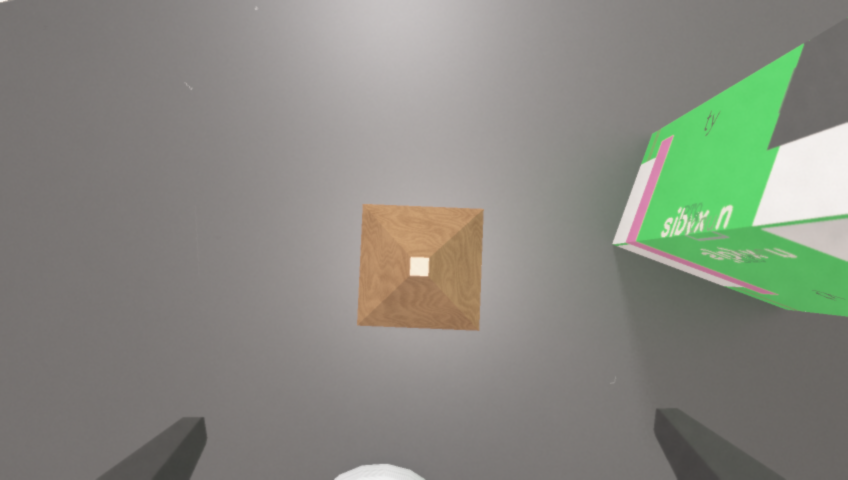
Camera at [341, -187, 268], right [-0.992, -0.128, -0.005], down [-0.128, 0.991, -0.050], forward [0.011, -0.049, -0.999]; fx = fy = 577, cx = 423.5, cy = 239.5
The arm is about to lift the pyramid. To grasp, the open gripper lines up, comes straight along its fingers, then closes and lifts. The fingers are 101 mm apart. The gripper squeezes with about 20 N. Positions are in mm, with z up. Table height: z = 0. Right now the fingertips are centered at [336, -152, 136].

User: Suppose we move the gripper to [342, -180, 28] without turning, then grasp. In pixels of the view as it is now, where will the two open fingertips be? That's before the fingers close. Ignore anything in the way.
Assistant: [301, 285] and [544, 281]

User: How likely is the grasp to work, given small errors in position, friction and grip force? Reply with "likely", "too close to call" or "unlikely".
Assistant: too close to call
